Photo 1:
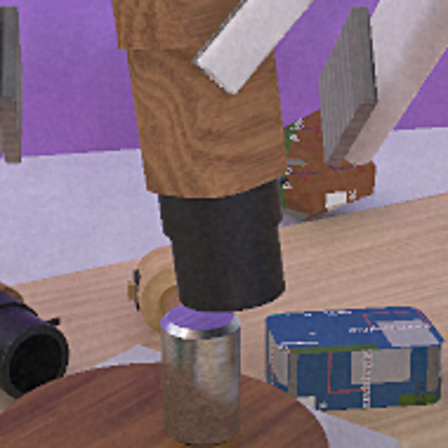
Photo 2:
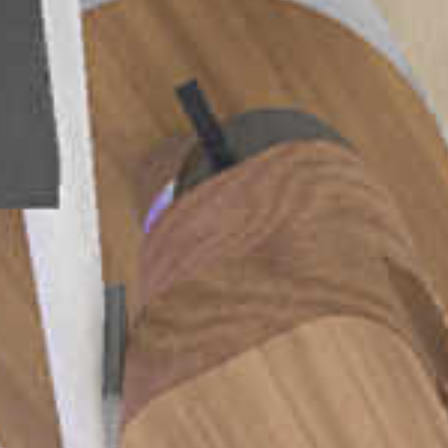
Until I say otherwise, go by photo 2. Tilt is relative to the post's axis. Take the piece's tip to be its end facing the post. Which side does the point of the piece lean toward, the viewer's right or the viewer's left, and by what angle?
The viewer's right, 5°
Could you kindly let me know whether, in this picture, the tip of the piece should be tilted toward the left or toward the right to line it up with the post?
The tip should be tilted toward the left.
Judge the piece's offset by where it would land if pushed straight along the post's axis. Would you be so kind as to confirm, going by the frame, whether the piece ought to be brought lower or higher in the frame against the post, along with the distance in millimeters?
Lower, 6 mm
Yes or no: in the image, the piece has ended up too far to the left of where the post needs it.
No
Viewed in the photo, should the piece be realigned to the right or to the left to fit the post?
Left
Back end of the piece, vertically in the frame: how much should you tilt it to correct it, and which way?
5°, up
